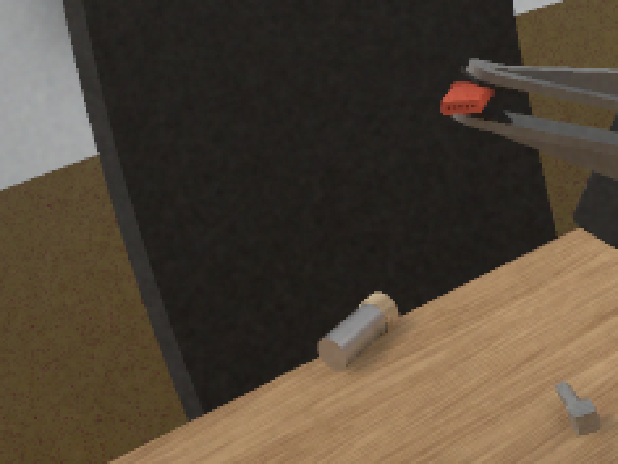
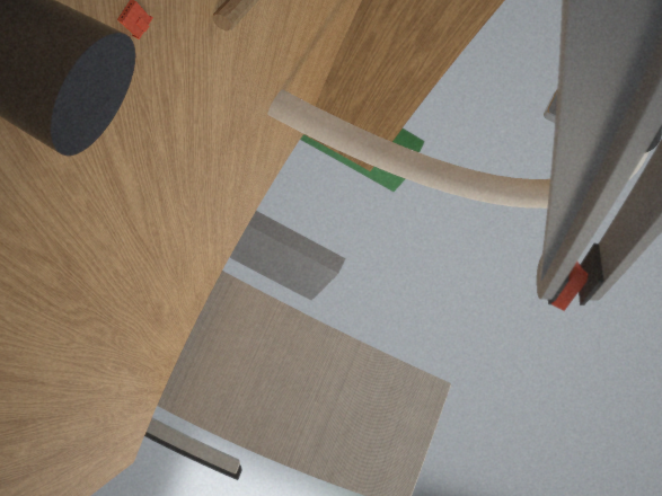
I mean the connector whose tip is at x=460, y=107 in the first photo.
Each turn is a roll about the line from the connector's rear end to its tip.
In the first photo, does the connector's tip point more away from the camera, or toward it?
Toward

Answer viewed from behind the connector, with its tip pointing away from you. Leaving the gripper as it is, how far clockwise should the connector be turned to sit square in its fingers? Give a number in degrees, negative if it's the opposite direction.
-27
